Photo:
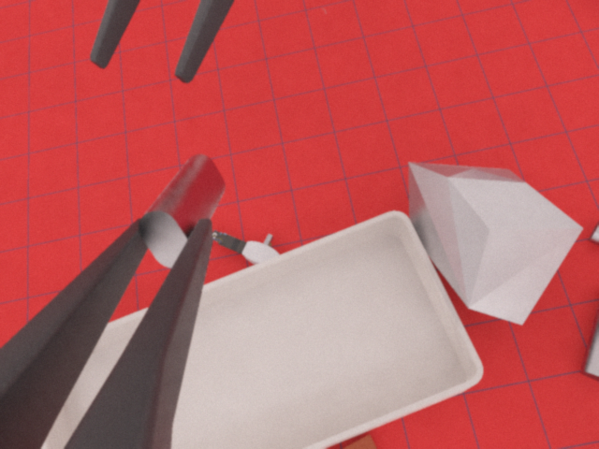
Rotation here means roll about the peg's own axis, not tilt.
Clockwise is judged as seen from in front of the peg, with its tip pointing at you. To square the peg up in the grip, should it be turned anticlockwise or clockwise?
anticlockwise
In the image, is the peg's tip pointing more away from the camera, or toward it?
away
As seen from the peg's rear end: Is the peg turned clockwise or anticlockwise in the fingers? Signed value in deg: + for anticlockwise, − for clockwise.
28
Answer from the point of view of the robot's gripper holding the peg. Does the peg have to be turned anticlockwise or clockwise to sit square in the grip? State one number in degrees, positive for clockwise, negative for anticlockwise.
28
